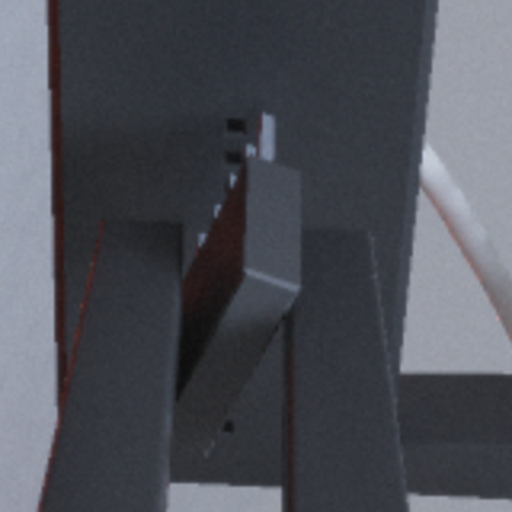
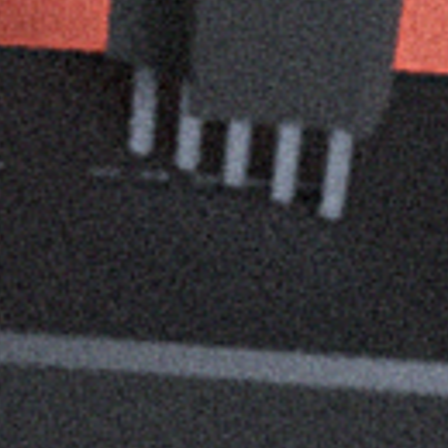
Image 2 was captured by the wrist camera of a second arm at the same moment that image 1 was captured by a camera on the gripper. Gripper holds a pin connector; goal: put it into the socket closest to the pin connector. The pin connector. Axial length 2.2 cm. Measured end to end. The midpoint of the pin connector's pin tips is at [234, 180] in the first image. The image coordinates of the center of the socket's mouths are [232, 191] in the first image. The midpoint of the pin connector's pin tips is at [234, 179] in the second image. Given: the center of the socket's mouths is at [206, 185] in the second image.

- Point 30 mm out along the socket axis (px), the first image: [220, 464]
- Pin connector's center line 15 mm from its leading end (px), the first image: [228, 299]
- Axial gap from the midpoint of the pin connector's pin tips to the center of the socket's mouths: 1 mm
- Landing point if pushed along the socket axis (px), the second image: [233, 188]
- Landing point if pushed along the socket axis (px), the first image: [234, 174]
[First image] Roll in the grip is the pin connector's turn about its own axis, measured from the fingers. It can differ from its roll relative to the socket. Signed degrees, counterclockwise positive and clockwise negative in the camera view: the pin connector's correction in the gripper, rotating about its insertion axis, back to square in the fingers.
21°
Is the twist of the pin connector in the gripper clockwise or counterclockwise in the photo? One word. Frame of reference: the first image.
clockwise
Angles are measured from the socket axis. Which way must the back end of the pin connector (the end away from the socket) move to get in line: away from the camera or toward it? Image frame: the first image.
Away from the camera
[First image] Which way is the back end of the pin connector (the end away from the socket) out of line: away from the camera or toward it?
Toward it
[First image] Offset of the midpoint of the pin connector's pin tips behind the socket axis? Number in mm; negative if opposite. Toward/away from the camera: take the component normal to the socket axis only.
-2
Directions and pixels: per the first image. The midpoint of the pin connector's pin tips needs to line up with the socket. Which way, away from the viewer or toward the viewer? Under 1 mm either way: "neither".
Away
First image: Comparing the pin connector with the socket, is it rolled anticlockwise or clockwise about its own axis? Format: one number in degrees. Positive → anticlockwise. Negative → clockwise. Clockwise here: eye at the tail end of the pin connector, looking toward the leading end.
-21
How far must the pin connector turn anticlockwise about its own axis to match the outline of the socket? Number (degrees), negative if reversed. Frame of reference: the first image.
21
